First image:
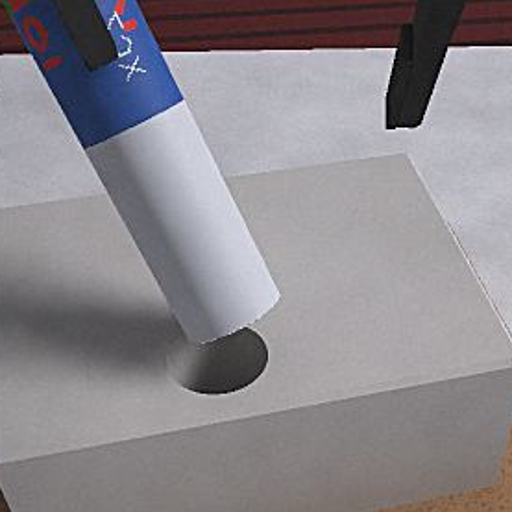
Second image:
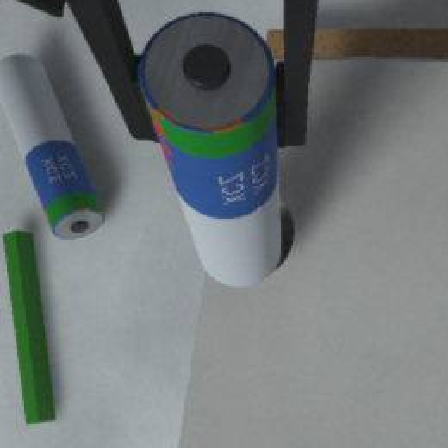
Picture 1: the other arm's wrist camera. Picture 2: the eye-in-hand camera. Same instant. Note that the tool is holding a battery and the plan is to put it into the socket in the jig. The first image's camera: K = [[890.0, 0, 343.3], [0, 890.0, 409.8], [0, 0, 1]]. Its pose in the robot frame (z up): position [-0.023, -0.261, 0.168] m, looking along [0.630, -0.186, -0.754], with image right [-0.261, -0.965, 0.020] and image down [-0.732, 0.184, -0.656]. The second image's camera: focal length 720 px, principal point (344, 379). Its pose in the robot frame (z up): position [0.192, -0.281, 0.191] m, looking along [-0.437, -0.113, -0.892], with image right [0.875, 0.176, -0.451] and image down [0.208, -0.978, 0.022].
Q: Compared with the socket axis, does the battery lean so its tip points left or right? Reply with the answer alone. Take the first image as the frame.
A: right
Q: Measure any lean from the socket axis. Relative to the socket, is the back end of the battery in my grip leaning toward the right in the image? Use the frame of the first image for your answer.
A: No
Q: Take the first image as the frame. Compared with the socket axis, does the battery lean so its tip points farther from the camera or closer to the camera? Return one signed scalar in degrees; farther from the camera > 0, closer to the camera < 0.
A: -27
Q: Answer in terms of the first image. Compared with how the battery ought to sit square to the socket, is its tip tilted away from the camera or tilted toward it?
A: Toward it
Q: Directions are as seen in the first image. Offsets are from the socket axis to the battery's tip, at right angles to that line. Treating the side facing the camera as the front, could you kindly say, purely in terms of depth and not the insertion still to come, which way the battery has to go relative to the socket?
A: Toward the front
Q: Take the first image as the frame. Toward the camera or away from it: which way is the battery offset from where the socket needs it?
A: Away
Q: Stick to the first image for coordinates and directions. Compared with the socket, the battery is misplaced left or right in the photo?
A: Right
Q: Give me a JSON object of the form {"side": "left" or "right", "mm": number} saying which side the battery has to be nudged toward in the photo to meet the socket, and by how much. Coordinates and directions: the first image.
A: {"side": "left", "mm": 3.9}
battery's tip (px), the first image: (234, 317)
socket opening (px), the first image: (217, 356)
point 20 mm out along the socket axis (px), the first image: (207, 273)
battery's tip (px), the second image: (240, 248)
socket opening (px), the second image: (259, 235)
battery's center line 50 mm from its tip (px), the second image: (218, 129)
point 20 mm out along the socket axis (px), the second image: (206, 220)
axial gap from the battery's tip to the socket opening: 0.0080 m
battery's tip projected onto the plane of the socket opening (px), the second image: (260, 253)
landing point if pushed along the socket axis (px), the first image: (237, 349)
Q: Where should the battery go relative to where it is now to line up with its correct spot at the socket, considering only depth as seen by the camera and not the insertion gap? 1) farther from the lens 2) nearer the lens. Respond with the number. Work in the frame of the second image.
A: 1
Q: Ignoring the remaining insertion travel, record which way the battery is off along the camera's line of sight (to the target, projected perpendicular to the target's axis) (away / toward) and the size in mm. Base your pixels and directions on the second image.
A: Toward, 1.3 mm
